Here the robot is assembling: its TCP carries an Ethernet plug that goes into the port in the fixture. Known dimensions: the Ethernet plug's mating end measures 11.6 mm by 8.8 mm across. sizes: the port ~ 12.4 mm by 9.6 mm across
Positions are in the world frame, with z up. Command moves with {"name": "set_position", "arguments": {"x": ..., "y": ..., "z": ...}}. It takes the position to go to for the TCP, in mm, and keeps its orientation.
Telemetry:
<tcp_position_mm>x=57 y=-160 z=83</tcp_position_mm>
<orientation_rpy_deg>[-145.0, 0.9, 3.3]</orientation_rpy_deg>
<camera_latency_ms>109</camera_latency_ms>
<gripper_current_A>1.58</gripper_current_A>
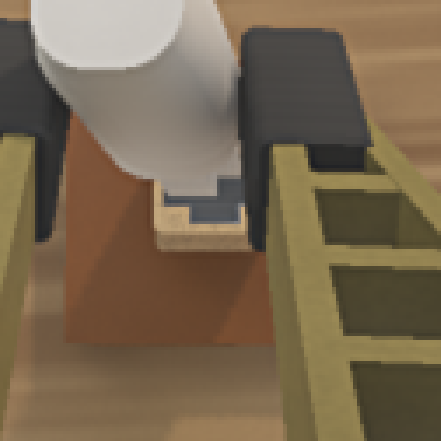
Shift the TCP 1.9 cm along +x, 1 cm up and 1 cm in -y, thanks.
{"name": "set_position", "arguments": {"x": 76, "y": -170, "z": 93}}
